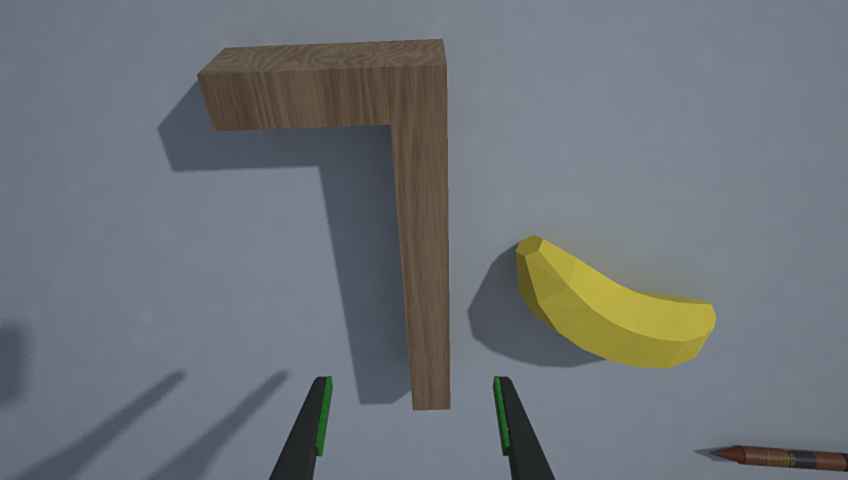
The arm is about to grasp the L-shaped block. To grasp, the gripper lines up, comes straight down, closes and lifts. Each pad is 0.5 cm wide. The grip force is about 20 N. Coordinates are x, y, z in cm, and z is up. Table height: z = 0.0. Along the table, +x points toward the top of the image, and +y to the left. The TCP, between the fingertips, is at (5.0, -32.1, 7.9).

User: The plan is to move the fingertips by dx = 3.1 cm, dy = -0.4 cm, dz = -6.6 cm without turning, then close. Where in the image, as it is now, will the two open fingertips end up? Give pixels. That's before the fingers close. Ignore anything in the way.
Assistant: (359, 160) and (487, 162)

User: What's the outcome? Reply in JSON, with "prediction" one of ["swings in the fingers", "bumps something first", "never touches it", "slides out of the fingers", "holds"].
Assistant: {"prediction": "holds"}

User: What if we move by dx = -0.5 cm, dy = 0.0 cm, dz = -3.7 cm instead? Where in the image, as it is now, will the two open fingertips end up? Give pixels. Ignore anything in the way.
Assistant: (350, 300) and (479, 301)

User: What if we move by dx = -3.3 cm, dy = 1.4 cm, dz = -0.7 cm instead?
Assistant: (301, 432) and (438, 432)

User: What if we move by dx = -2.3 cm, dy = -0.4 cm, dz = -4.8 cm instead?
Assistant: (366, 316) and (482, 316)

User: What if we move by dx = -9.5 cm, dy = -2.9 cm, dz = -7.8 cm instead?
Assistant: (431, 377) and (517, 377)

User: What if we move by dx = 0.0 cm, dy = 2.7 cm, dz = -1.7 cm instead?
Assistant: (247, 334) and (394, 334)

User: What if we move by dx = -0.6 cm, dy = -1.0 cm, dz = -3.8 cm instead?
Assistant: (378, 301) and (507, 301)

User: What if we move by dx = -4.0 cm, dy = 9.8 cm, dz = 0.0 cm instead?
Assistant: (30, 468) and (169, 468)

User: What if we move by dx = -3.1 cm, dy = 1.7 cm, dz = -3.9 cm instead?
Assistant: (307, 349) and (425, 349)
